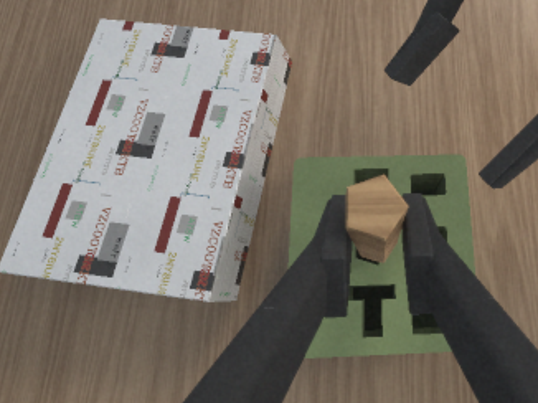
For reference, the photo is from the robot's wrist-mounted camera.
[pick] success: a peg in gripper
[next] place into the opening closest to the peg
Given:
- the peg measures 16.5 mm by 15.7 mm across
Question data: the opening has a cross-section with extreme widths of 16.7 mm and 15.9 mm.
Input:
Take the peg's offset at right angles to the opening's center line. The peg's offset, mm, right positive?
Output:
2 mm
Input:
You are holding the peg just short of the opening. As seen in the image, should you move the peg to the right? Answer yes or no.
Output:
No
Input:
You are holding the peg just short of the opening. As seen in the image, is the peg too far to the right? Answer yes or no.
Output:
Yes
